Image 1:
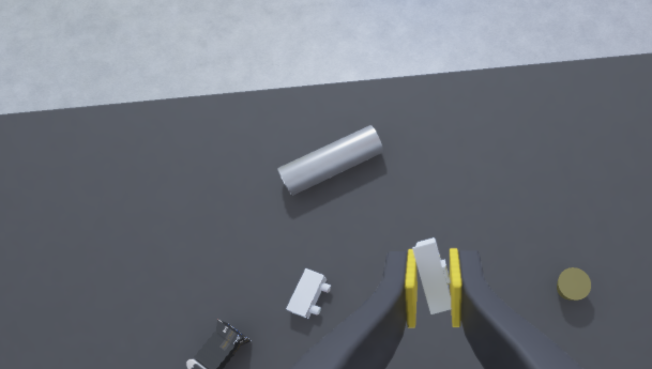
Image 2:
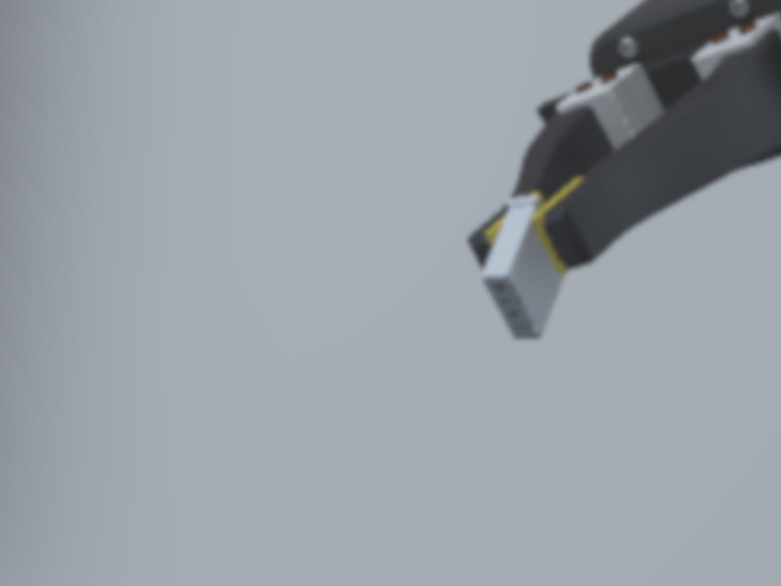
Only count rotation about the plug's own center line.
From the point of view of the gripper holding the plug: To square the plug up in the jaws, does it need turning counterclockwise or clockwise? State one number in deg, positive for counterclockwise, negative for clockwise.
-15
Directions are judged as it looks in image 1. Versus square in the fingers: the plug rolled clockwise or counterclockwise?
counterclockwise
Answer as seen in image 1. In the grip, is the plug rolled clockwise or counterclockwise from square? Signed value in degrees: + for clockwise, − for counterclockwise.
-15
